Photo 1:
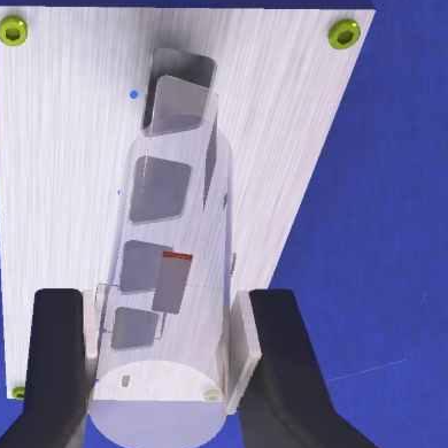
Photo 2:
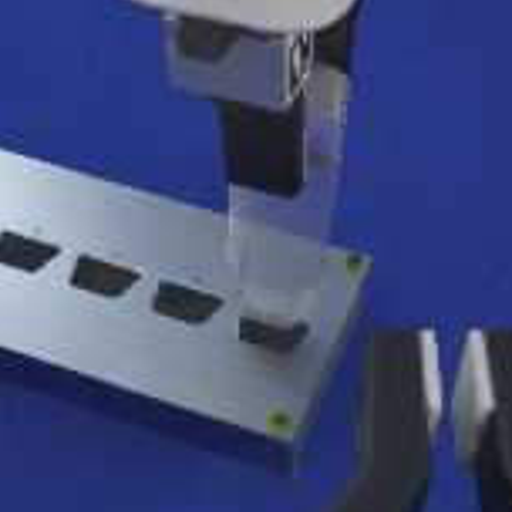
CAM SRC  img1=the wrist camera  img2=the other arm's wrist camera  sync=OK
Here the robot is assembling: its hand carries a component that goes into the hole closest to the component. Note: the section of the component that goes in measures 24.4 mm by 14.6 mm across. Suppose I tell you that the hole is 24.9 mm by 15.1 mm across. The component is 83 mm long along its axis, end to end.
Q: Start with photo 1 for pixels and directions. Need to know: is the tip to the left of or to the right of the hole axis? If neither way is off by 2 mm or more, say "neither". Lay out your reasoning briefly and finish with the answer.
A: Tip at (182, 119), hole at (178, 94)
Gap along the axis ≈ 9.9 mm
Pushed straight in, it lands at (178, 95)
Its miss has a component of 0.1 px to the left
Scale that way ≈ 4.15 px/mm
Offset = 0.1 / 4.15 = 0.0 mm
=> neither

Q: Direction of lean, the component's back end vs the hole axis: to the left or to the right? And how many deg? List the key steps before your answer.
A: Tip at (182, 119)
50 mm back along its center line: (168, 273)
If it were straight, that would be at (208, 276)
The difference has a component of 39.1 px to the left
At about 5.1 px/mm, that's 39.1 / 5.1 = 7.7 mm
Its back end leans asin(7.7 / 50) = 9° that way, so its tip points to the right
=> Left, 9°

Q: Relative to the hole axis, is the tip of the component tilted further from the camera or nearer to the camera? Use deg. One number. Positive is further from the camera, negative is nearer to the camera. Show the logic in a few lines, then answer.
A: If it were straight, the component would be seen about 38° from end-on
It's seen about 36° from end-on
Its back end leans 38 - 36 = 2° nearer to the camera, so its tip points further from the camera
=> 2

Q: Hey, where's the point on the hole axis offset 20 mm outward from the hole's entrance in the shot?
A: (187, 146)

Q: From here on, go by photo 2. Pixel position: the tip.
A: (270, 310)

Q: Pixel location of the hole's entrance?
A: (270, 329)

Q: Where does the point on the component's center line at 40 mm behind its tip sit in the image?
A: (280, 209)

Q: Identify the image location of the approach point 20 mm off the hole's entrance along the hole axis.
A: (271, 289)

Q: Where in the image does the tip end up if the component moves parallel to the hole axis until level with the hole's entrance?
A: (270, 329)

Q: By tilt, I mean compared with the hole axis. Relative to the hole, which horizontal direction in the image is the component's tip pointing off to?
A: Left

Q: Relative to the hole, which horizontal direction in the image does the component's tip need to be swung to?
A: Right
